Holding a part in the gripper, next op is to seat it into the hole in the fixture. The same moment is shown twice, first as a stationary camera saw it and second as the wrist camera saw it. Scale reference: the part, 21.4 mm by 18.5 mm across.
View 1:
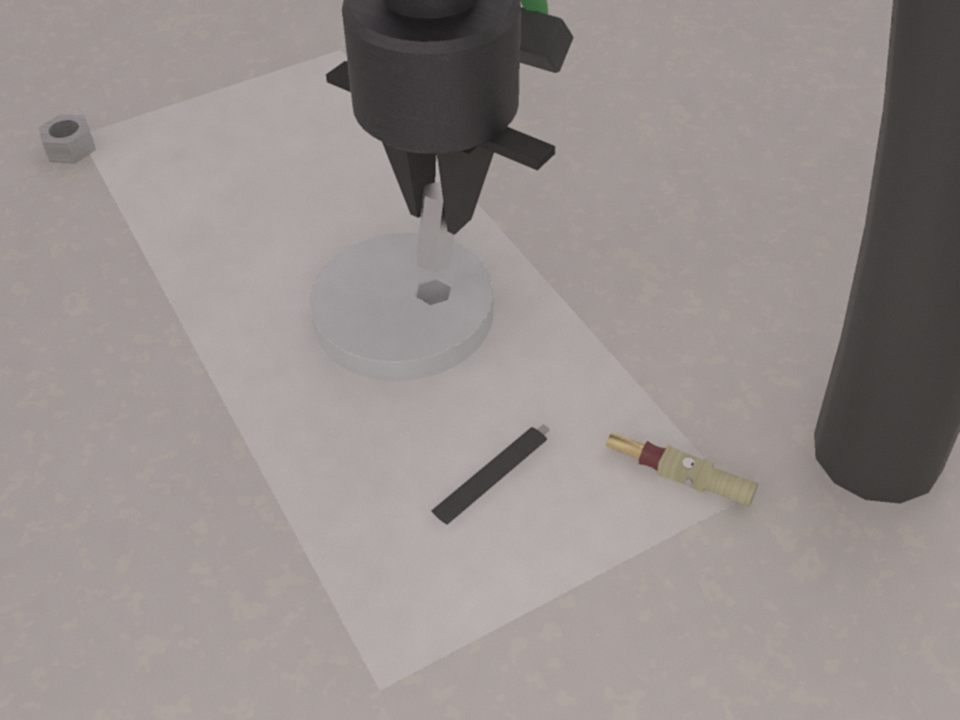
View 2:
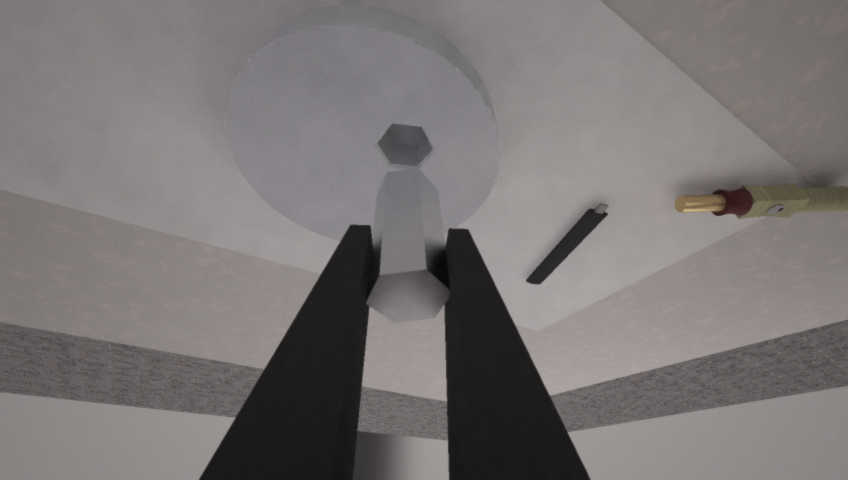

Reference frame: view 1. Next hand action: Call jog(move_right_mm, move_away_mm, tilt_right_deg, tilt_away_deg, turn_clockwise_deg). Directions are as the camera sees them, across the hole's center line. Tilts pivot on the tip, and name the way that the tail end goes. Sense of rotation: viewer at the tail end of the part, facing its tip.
jog(-1.1, 1.5, -10, -7, 13)
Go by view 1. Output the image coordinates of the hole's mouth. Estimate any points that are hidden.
[433, 290]
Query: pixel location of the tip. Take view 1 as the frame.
[433, 261]
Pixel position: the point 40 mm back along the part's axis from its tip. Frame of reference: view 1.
[440, 201]
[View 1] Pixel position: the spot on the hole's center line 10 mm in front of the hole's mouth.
[432, 278]
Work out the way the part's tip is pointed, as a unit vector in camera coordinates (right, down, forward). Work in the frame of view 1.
[-0.13, 0.76, 0.64]
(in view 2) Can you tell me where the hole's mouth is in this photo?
[405, 147]
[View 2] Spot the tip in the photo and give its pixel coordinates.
[407, 193]
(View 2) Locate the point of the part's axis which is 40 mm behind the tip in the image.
[408, 279]
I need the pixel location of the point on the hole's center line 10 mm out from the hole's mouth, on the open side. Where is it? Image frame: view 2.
[403, 164]
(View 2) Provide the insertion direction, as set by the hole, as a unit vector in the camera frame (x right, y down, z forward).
[-0.01, -0.79, 0.61]
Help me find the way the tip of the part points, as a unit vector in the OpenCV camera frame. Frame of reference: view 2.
[-0.07, -0.65, 0.75]
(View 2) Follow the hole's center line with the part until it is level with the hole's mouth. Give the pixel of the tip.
[409, 148]
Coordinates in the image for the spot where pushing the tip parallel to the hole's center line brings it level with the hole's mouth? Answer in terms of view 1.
[435, 292]
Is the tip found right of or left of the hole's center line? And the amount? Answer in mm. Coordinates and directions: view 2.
Right, 2 mm
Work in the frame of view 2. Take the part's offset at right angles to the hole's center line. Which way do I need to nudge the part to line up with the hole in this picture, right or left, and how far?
Left, 2 mm
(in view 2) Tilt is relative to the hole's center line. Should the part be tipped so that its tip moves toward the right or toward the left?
Its tip should move toward the right.
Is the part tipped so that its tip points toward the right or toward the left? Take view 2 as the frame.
Its tip points toward the left.
